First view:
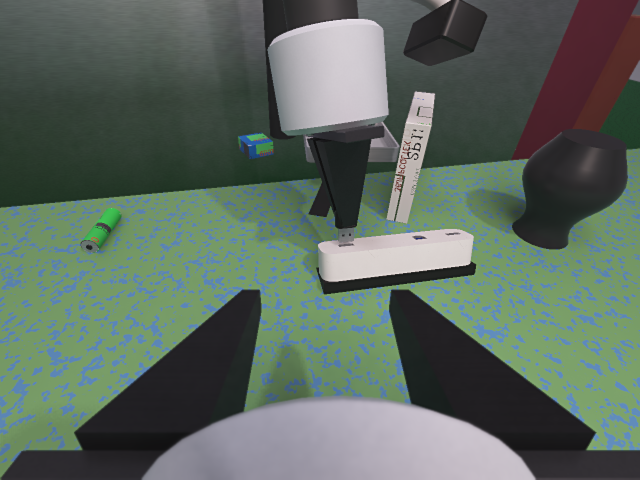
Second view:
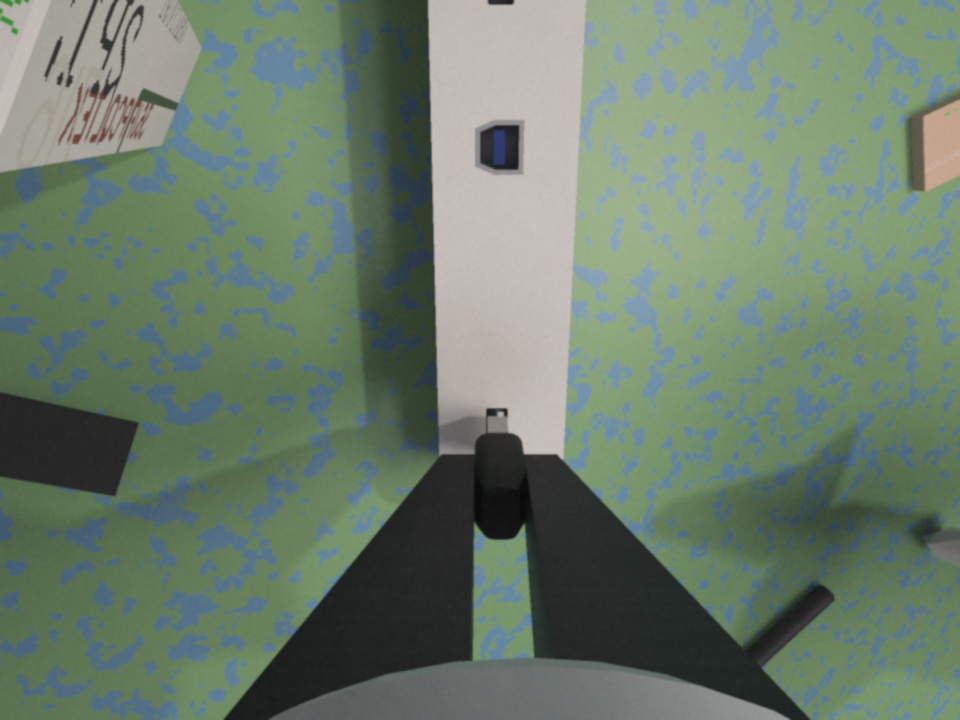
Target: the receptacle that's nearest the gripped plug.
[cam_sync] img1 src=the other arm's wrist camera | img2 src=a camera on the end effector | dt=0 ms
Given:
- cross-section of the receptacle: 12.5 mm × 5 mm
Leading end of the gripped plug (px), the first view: [345, 241]
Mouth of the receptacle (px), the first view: [346, 245]
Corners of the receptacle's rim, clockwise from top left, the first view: [337, 244], [352, 243], [354, 245], [339, 247]
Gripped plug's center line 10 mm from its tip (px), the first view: [345, 229]
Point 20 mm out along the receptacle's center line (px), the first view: [346, 220]
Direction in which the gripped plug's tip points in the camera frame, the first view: [0.04, 0.94, 0.33]
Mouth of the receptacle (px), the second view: [496, 432]
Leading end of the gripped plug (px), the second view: [497, 440]
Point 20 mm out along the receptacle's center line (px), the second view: [499, 476]
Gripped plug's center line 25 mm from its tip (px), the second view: [500, 500]
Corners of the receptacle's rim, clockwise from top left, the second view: [486, 407], [507, 407], [507, 456], [485, 456]
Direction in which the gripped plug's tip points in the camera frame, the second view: [0.00, -0.34, 0.94]
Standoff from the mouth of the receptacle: 3.5 mm
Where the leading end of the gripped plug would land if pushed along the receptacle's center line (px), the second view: [496, 433]
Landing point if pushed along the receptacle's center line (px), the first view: [345, 245]
